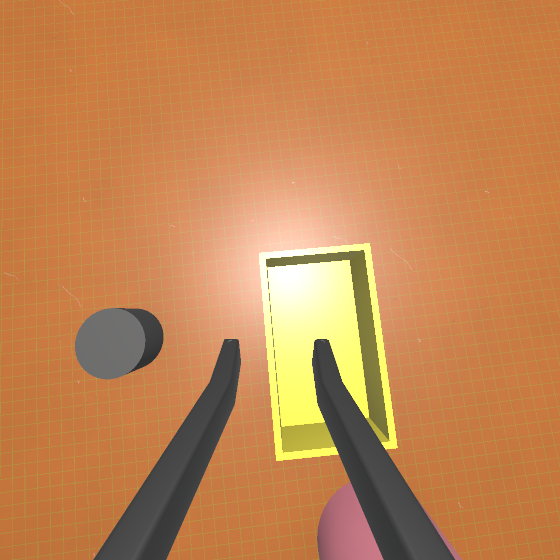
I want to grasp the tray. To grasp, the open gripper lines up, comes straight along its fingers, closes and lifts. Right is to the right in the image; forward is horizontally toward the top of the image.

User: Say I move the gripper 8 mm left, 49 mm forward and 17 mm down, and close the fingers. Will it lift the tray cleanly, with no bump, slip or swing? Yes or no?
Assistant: No

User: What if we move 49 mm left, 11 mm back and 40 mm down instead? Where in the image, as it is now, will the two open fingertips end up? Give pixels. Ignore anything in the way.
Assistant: [175, 359] and [232, 359]
